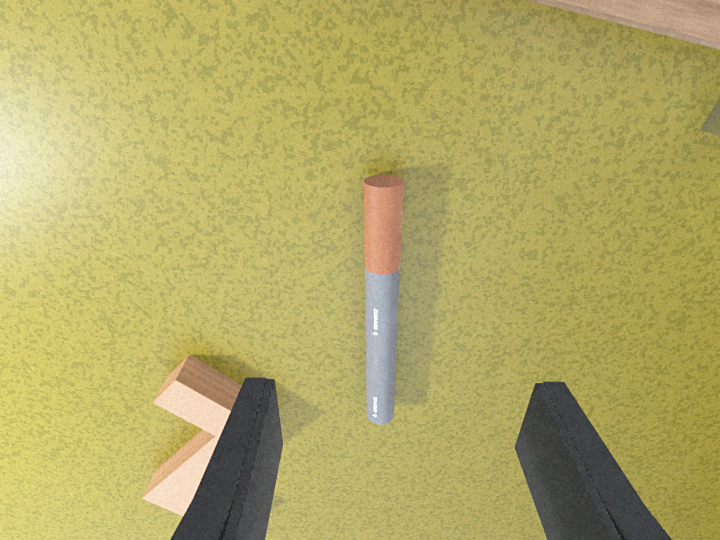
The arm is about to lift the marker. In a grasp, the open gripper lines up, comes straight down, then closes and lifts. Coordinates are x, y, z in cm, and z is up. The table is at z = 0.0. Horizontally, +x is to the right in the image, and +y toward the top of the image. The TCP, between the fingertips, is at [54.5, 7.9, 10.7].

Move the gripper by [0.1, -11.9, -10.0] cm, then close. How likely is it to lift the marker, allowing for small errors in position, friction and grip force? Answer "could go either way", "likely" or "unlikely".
likely

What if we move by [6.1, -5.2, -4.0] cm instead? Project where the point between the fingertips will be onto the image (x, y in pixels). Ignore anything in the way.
[548, 422]

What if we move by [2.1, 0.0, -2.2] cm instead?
[470, 349]

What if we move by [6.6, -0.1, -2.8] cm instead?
[621, 338]

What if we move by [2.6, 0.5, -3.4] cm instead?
[482, 308]
